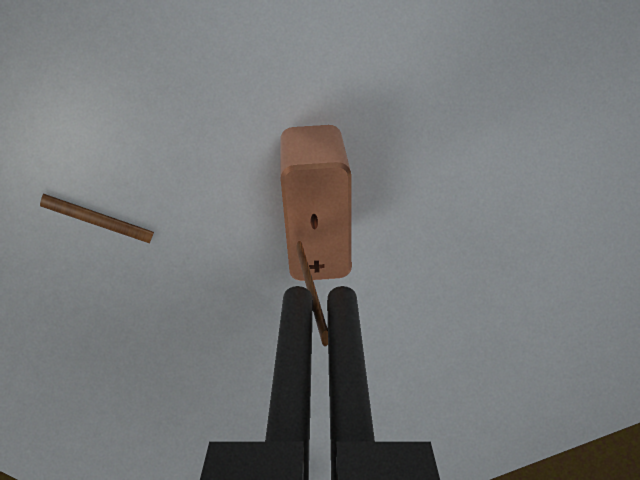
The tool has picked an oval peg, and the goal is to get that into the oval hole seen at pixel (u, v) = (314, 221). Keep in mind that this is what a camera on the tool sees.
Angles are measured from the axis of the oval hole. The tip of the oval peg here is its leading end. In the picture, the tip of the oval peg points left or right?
left
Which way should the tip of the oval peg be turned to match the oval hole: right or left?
Right
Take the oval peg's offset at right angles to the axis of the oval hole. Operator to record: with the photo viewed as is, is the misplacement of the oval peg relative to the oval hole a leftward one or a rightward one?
Leftward
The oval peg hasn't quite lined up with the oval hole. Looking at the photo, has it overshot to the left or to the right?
It has overshot to the left.
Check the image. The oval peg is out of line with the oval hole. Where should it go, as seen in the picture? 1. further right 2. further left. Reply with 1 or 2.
1
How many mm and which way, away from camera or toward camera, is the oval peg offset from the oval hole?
9.6 mm away from the camera.
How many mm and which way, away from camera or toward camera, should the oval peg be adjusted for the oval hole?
9.6 mm toward the camera.
